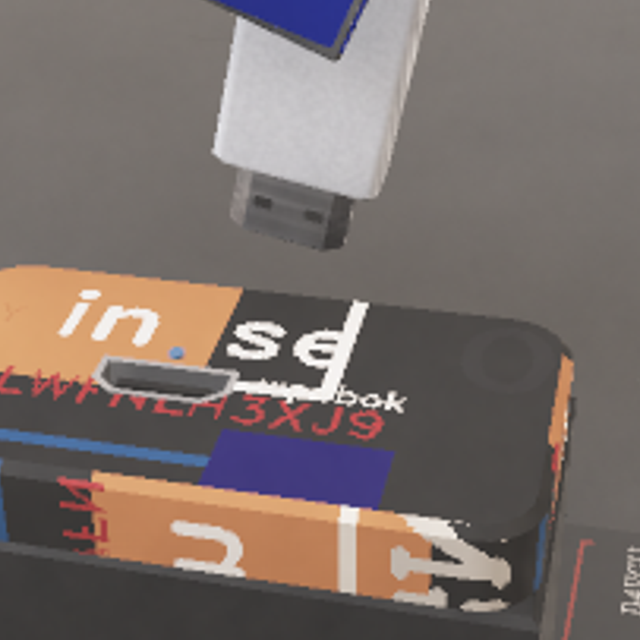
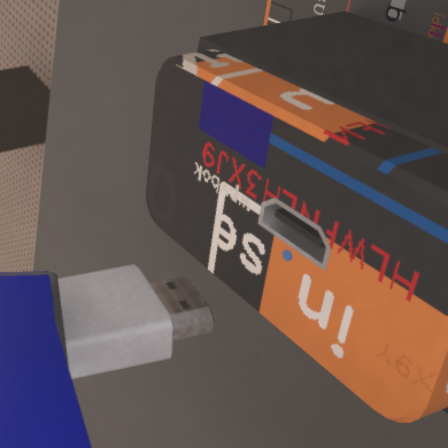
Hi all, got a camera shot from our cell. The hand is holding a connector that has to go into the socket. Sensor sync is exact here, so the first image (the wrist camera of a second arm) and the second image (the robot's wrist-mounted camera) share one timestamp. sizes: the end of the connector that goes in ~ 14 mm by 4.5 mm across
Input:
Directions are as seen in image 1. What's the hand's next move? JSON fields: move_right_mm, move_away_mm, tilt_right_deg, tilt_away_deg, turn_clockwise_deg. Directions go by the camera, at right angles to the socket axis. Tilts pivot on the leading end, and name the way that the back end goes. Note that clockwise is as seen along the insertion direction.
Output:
{"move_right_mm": -15.1, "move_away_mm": -15.6, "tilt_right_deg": -11, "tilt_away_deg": 0, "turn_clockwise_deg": 0}
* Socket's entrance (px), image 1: (163, 380)
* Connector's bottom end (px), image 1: (285, 232)
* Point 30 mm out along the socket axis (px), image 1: (147, 144)
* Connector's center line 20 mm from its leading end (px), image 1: (318, 80)
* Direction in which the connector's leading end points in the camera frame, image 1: [-0.18, 0.83, 0.53]
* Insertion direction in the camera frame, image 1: [0.02, 0.84, 0.54]
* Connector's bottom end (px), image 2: (197, 300)
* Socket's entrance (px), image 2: (293, 229)
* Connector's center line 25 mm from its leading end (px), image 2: (73, 325)
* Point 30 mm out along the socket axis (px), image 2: (145, 272)
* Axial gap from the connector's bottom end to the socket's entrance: 9.9 mm
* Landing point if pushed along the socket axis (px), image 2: (239, 286)
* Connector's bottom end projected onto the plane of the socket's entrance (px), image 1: (287, 302)
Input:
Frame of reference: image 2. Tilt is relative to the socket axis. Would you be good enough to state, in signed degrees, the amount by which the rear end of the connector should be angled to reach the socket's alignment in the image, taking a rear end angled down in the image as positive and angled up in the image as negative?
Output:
+5°
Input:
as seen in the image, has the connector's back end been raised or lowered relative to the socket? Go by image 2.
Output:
it's been raised.
